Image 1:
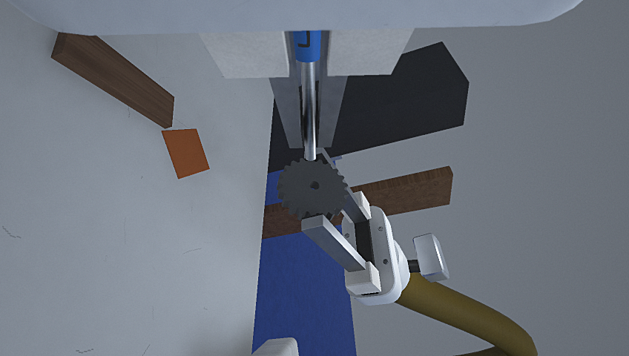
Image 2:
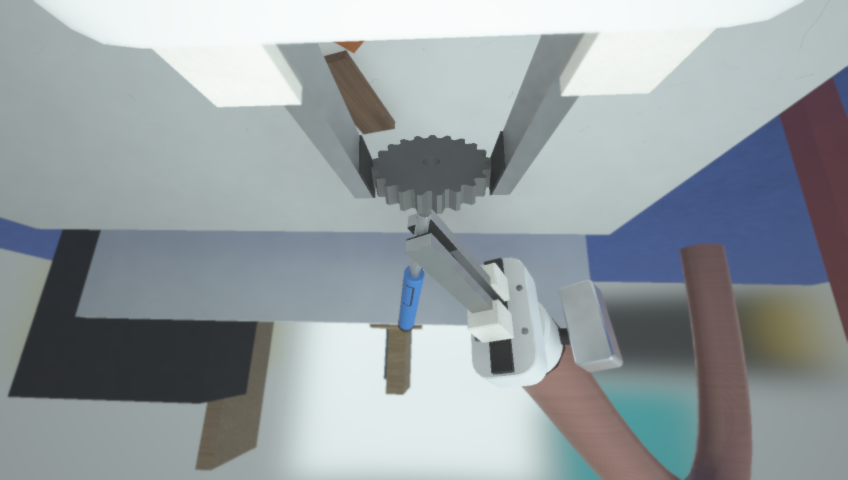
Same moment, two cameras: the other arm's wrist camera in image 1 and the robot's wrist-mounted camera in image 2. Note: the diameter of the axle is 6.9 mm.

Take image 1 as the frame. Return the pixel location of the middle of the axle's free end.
[310, 157]
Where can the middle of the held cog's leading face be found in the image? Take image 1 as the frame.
[314, 185]
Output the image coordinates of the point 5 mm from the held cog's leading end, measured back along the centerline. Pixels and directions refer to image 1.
[312, 189]
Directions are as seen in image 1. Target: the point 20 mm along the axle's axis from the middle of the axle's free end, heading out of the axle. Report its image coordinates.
[311, 179]
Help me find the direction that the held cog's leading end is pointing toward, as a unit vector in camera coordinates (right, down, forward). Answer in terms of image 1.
[0.23, -0.60, -0.77]
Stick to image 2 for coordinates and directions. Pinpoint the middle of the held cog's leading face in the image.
[431, 179]
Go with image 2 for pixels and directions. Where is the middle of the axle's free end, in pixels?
[424, 211]
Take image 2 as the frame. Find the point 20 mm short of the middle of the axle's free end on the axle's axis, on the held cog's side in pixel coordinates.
[429, 183]
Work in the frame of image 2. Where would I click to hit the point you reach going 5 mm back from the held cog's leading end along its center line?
[431, 169]
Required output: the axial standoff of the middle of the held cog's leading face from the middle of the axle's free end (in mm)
25 mm
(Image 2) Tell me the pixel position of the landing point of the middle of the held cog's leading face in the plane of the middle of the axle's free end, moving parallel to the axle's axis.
[425, 215]
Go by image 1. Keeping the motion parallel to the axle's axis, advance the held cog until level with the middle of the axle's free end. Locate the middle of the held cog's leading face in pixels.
[313, 157]
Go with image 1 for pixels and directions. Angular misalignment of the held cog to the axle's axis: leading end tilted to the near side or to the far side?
near side
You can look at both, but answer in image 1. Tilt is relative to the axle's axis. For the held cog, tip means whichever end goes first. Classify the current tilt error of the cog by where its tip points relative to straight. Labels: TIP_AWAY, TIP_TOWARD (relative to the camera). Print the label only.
TIP_TOWARD
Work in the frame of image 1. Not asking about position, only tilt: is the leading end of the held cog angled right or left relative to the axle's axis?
right
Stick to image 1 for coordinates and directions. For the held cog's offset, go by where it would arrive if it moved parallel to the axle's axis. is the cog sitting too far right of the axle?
yes
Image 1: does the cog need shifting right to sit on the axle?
no
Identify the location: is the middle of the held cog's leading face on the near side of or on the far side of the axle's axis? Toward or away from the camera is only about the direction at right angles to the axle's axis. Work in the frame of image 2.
near side
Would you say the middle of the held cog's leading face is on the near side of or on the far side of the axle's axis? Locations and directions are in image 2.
near side
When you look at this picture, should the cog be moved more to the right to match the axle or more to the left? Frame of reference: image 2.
left
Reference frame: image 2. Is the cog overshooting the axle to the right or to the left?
right
